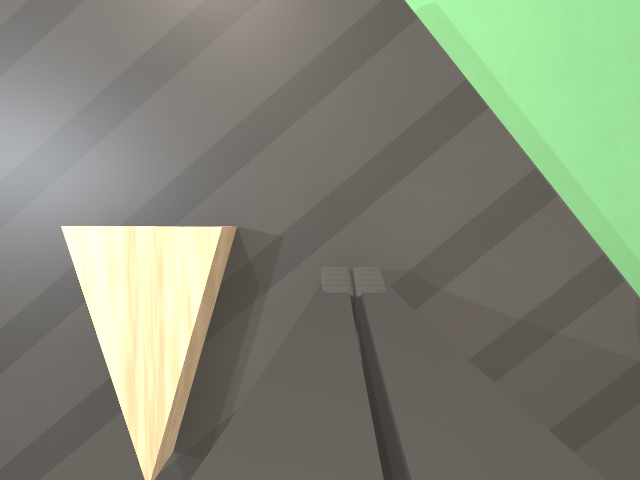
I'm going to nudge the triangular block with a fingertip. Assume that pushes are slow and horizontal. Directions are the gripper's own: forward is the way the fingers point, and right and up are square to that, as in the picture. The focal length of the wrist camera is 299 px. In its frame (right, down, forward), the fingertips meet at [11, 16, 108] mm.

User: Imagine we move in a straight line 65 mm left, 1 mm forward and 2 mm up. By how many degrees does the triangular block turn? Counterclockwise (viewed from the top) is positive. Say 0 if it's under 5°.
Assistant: 16

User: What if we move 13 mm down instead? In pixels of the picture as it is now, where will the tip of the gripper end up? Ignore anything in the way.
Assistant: [349, 312]
